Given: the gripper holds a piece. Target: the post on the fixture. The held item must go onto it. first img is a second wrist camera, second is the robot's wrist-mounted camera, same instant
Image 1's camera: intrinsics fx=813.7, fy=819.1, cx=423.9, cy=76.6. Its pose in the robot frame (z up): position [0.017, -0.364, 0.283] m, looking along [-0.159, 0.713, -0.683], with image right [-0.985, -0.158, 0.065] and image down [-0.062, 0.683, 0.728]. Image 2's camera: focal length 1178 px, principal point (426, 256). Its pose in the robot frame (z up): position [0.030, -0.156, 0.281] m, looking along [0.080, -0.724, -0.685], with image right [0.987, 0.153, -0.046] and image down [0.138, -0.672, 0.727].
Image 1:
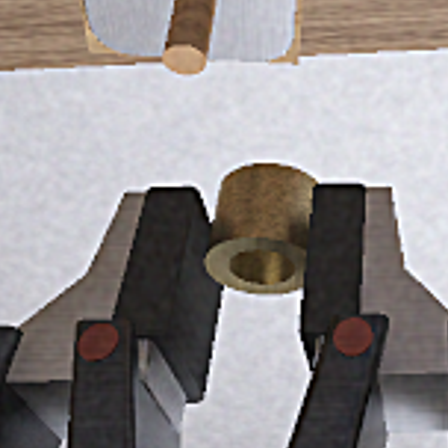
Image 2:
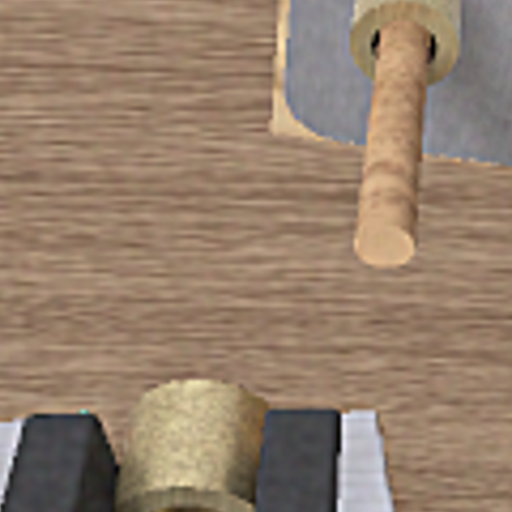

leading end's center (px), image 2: (207, 423)
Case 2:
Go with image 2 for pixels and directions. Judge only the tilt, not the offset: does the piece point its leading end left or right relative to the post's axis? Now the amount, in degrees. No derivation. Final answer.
3° left
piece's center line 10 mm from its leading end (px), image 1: (264, 251)
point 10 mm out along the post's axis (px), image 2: (378, 309)
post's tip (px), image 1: (184, 60)
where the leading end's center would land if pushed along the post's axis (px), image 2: (246, 234)
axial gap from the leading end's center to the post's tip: 28 mm
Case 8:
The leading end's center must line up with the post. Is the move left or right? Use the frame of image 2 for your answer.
right
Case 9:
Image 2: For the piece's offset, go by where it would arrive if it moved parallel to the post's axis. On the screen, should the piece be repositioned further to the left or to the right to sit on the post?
It should be repositioned further to the right.
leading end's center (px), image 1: (272, 193)
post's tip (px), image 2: (384, 247)
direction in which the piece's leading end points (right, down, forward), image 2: [-0.01, -0.73, 0.68]
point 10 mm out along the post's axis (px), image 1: (176, 104)
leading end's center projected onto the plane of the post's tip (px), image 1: (282, 61)
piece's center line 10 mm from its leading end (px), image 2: (195, 507)
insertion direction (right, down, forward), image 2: [0.05, -0.73, 0.68]
